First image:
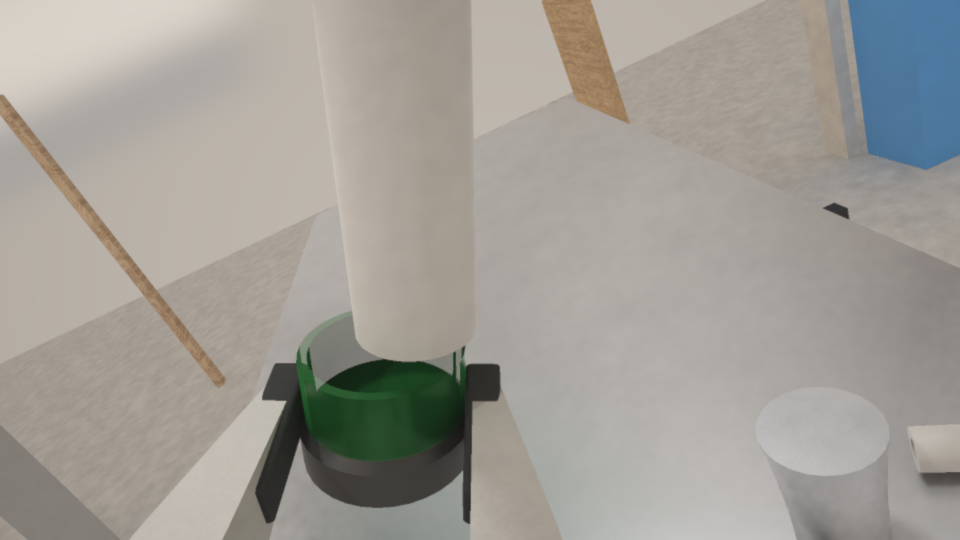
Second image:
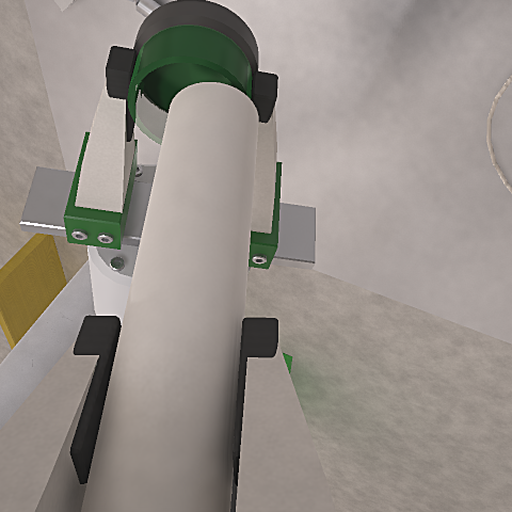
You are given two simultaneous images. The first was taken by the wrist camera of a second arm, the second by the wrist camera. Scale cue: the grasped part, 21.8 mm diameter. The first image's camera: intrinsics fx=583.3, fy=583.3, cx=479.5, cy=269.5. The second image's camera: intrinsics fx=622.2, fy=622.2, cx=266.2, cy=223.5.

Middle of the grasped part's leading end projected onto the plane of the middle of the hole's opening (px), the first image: [417, 343]
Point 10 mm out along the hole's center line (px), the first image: [378, 298]
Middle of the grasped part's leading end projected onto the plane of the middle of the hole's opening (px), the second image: [215, 108]
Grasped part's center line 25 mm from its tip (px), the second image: [203, 194]
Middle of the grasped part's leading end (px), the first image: [416, 325]
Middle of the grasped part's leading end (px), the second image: [213, 118]
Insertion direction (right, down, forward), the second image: [0.02, -0.76, 0.65]
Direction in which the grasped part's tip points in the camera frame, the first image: [0.01, 0.89, 0.45]
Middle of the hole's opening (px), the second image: [189, 108]
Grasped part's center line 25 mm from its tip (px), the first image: [406, 193]
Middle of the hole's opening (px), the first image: [382, 346]
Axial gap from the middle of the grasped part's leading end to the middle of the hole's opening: 3.7 mm
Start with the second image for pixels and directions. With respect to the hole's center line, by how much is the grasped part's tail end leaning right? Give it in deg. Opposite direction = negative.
-1
